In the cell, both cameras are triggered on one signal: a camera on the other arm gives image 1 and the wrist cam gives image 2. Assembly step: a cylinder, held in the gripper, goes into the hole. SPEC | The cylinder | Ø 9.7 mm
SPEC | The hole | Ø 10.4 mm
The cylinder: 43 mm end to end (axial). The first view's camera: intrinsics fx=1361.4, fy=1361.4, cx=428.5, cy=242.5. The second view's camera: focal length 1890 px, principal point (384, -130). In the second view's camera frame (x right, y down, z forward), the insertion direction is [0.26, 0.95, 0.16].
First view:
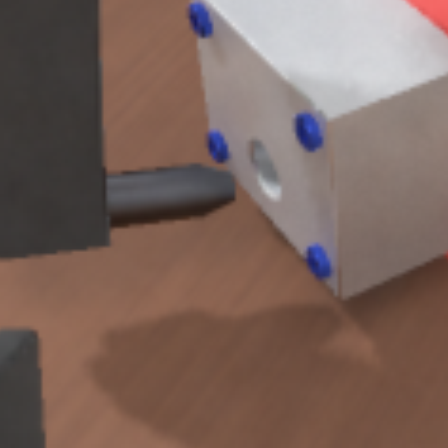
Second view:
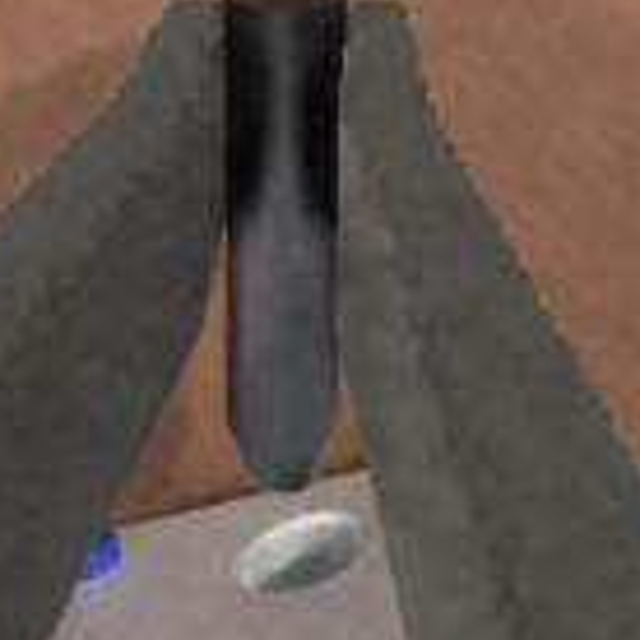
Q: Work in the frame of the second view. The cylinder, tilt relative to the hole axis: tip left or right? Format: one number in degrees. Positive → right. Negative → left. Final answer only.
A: -15
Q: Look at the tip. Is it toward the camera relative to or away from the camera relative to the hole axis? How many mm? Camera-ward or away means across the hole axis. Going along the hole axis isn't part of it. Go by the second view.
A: away, 1.1 mm
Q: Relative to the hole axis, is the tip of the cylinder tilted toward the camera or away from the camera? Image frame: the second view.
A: away
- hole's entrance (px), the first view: (264, 168)
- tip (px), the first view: (232, 186)
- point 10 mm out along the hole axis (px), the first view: (214, 188)
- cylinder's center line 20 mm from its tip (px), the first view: (118, 200)
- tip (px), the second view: (282, 475)
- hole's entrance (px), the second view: (302, 551)
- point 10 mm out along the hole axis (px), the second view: (270, 444)
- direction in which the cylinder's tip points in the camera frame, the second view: [-0.02, 0.96, 0.27]
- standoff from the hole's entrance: 6.5 mm
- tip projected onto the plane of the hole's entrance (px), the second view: (302, 544)
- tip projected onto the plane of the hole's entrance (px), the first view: (264, 173)
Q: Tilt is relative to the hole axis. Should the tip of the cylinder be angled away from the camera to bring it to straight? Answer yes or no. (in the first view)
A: yes
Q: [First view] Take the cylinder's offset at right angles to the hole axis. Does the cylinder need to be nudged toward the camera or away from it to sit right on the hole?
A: Toward it
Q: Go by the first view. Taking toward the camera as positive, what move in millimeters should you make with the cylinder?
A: 0.7 mm
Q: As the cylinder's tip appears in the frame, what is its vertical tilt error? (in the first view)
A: Tip tilted down
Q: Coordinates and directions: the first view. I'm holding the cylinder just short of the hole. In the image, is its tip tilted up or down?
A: Down
